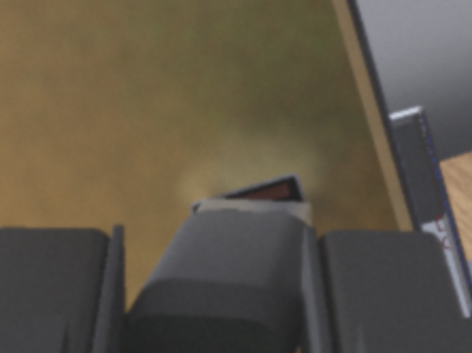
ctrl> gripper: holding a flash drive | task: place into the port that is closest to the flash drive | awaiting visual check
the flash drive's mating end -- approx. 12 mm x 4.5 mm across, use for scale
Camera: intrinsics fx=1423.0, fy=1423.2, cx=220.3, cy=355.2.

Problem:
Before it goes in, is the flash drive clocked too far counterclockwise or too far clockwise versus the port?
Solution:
clockwise
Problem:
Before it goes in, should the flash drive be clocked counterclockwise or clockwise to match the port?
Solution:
counterclockwise
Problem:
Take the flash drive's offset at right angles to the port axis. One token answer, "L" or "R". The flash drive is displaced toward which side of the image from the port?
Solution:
R
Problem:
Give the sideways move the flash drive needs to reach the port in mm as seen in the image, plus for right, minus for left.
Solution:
-1.2 mm
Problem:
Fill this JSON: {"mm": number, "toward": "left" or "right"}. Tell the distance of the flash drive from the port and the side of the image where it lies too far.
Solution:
{"mm": 1.2, "toward": "right"}
